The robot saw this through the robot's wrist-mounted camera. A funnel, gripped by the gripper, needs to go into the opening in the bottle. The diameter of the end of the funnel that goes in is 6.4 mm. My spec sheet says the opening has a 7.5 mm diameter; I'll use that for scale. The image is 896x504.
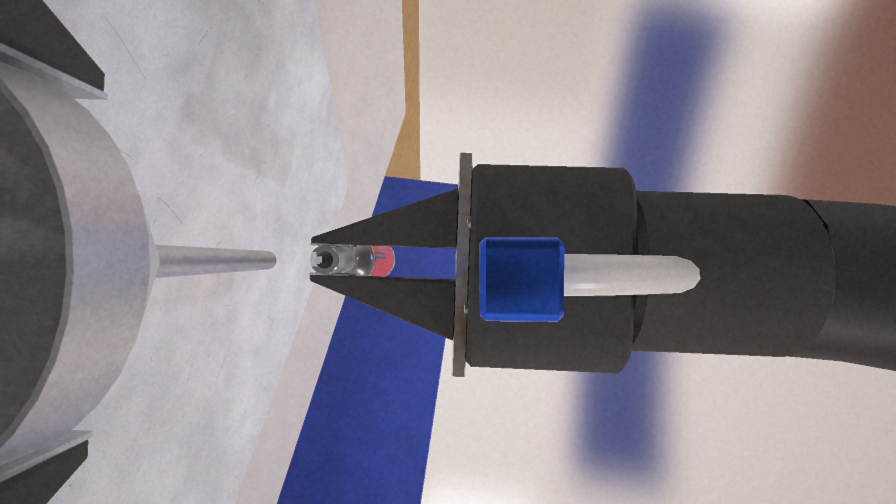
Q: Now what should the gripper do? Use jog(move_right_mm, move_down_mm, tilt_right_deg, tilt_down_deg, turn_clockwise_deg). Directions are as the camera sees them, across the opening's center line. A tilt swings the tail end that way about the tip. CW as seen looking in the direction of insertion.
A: jog(-2.1, 0.0, 6, 0, 0)
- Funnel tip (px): [267, 260]
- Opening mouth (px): [324, 259]
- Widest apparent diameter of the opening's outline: 18 px
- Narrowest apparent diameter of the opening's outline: 18 px
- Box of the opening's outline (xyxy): [315, 250, 333, 268]
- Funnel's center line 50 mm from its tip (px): [129, 261]
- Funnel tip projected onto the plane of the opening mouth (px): [329, 259]
